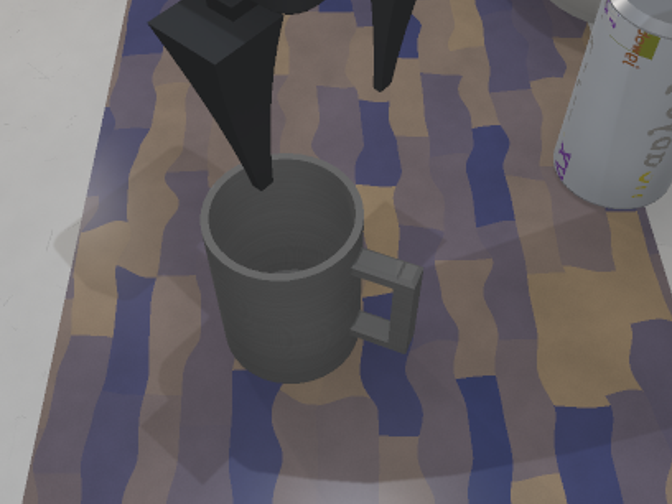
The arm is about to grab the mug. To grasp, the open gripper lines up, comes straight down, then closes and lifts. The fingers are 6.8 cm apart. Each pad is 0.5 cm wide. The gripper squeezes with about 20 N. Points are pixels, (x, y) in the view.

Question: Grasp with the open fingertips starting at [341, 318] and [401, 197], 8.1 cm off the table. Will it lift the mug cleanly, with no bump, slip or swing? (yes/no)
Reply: no
